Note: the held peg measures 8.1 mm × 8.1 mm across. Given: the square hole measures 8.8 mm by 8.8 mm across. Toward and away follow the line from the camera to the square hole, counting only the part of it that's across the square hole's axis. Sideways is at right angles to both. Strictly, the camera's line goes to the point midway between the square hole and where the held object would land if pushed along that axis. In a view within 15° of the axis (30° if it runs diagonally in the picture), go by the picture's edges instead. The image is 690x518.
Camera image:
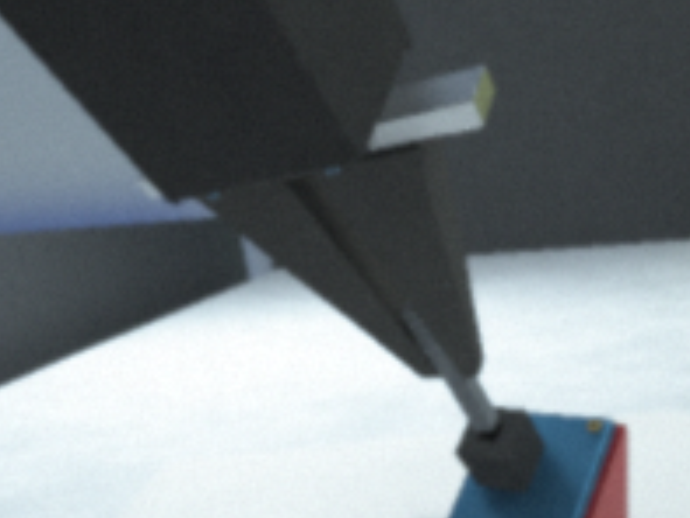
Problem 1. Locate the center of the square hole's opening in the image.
[489, 431]
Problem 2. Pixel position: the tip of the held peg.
[485, 421]
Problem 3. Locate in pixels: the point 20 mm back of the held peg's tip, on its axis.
[463, 384]
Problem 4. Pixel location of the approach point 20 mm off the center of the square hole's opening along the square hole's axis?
[468, 398]
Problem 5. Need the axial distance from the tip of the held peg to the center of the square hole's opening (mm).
11
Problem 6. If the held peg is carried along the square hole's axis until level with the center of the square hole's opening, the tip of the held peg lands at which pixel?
[497, 440]
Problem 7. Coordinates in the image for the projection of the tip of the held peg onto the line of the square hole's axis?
[477, 412]
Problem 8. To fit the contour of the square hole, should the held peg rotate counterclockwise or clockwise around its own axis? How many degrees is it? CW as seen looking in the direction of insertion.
Hard to tell from this view: somewhere between 30 deg clockwise and 21 deg counterclockwise. A closer look or another angle would help.
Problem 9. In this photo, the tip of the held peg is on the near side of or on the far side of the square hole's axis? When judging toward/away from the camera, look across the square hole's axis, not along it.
Near side
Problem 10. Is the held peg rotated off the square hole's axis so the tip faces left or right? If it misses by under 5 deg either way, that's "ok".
ok
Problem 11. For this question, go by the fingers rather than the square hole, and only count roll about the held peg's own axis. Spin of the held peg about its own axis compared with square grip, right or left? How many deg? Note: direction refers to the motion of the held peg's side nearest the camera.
Unclear from this view: probably between 45 deg left and 6 deg right. A closer look or another angle would help.
